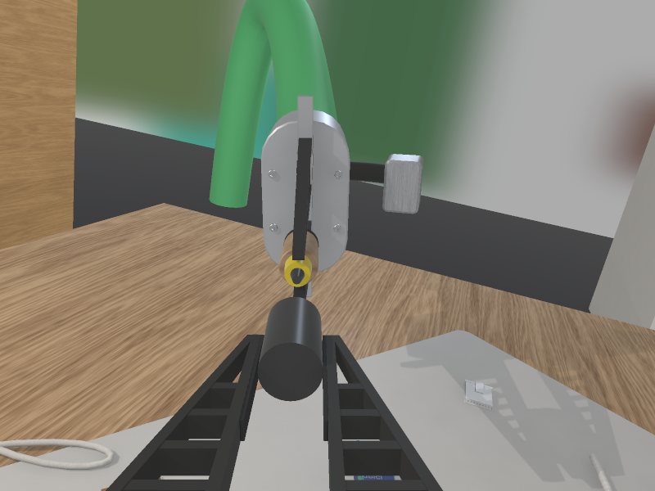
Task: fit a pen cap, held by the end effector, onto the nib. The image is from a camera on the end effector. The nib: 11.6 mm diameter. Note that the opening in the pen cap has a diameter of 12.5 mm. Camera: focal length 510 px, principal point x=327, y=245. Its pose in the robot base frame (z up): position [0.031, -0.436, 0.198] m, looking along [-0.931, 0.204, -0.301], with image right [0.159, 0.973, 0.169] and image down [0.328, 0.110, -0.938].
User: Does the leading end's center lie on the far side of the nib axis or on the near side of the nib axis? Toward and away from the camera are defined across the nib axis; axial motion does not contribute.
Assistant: Near side
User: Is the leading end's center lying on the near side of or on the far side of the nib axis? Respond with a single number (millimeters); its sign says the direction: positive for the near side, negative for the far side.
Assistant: 6
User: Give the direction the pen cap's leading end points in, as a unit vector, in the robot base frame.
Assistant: [-0.99, 0.14, -0.04]
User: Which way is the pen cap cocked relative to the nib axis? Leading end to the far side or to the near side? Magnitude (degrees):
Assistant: Near side, 1 degree
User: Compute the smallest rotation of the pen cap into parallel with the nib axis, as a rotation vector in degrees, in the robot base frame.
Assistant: [0, -1, -1]
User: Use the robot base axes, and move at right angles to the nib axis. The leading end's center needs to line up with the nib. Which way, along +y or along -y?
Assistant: -y
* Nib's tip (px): x=296, y=280
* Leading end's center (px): x=294, y=321
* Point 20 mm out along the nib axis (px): x=294, y=298
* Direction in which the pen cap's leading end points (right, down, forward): [-0.03, -0.27, 0.96]
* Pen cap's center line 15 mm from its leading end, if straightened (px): x=291, y=344
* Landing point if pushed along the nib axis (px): x=300, y=266
